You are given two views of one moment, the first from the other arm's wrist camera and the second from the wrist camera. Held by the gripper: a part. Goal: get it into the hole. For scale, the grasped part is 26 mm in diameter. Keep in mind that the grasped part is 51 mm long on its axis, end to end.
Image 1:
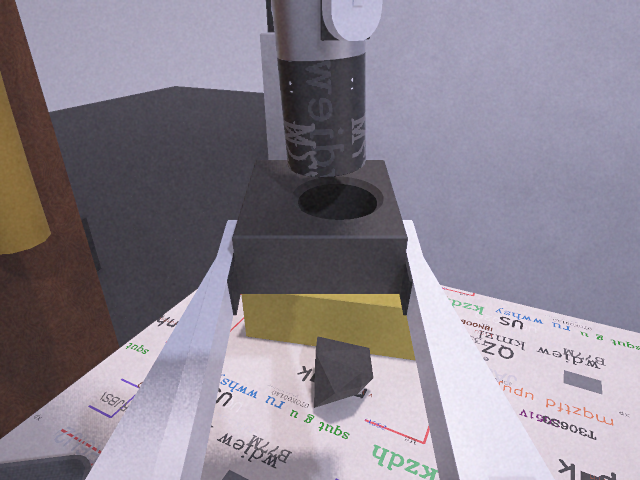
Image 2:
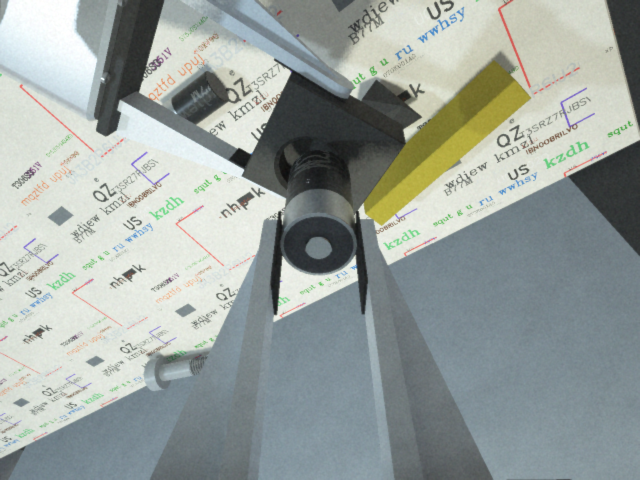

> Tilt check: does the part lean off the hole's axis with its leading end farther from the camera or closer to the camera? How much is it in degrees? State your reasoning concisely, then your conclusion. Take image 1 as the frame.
Leading end at (326, 163)
30 mm back along its center line: (321, 67)
If it were straight, that would be at (327, 68)
The difference has a component of 1.3 px farther from the camera
At about 0.77 px/mm, that's 1.3 / 0.77 = 1.7 mm
Its back end leans asin(1.7 / 30) = 3° that way, so its leading end points closer to the camera
Answer: closer, 3 degrees
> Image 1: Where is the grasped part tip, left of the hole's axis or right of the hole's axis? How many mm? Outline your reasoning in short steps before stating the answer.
Leading end at (326, 163), hole at (337, 196)
Gap along the axis ≈ 9.9 mm
Pushed straight in, it lands at (326, 189)
Its miss has a component of 11.3 px left
Scale that way ≈ 2.93 px/mm
Offset = 11.3 / 2.93 = 3.9 mm
Answer: left, 3.9 mm
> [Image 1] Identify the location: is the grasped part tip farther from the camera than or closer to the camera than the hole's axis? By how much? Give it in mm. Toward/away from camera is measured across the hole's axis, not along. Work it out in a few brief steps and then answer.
Image 1: leading end at (326, 163), hole at (337, 196)
Image 2: leading end at (319, 177), hole at (307, 168)
Let g be the gap along the axis, d the offset away from image 1's camera, and s the offset to the right in image 1
s ≈ -3.9 mm
In image 1 it looks 11.0 mm out along the axis: 0.88 g + 0.47 d + 0.01 s = 11.0
In image 2 it looks 5.7 mm across the axis (right is positive): 0.95 d - 0.3 s = 5.7
Solving: g = 10.0 mm, d = 4.8 mm
Answer: farther, 4.8 mm
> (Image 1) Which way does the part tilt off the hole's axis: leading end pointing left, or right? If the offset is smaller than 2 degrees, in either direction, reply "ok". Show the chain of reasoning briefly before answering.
Leading end at (326, 163)
30 mm back along its center line: (321, 67)
If it were straight, that would be at (327, 68)
The difference has a component of 6.0 px left
At about 3.37 px/mm, that's 6.0 / 3.37 = 1.8 mm
Its back end leans asin(1.8 / 30) = 3° that way, so its leading end points right
Answer: right
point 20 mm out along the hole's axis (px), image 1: (339, 139)
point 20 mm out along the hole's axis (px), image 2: (302, 191)
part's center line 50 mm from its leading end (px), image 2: (318, 246)
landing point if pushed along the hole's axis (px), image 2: (321, 167)
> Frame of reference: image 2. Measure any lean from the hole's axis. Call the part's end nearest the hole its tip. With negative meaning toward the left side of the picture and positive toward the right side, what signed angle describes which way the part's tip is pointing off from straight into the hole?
-4°
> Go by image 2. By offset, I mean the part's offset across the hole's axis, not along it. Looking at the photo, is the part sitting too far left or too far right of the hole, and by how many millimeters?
Too far right, 5.8 mm
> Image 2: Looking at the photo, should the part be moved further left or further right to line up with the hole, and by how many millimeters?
Further left, 5.8 mm
